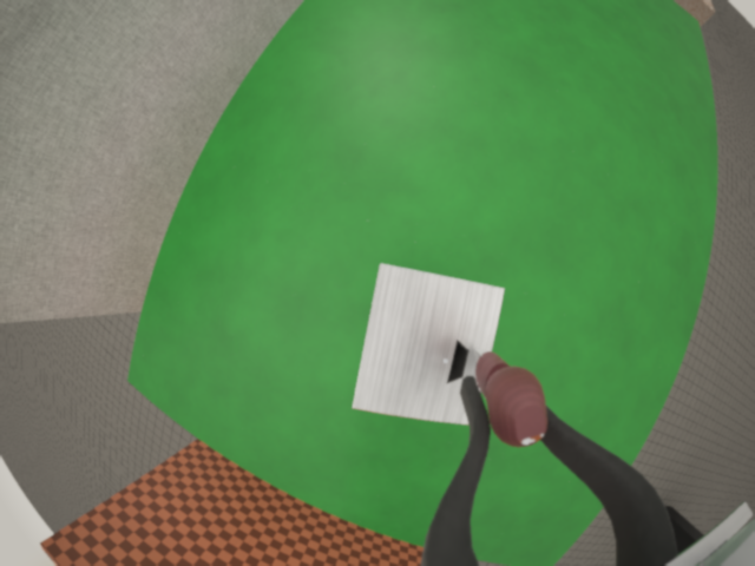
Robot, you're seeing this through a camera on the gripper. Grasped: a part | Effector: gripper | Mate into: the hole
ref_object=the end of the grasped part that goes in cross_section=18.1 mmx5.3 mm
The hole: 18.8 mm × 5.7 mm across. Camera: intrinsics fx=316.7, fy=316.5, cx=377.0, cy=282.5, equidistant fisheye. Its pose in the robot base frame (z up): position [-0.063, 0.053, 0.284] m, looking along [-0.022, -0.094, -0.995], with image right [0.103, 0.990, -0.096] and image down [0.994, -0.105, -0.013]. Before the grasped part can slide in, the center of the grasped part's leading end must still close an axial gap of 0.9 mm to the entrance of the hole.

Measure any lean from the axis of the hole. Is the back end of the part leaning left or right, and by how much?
Left, 7.8°
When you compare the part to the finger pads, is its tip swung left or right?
right
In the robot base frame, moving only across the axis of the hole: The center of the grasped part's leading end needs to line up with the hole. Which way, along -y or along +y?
-y
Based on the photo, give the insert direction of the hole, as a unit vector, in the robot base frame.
[-0.03, -0.09, -1.00]
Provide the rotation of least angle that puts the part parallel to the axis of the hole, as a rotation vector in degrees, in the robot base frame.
[-8, 2, 0]
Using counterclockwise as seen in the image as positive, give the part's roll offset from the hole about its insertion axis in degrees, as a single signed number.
24.3
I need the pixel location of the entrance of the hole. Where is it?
[458, 363]
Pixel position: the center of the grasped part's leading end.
[482, 364]
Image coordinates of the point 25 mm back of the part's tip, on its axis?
[495, 379]
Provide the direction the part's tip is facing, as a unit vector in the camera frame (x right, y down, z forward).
[0.14, 0.02, 0.99]
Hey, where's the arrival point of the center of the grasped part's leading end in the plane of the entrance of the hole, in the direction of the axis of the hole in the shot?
[481, 363]
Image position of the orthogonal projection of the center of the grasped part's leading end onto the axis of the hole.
[459, 363]
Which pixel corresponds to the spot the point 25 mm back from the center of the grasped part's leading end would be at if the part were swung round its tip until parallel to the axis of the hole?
[503, 381]
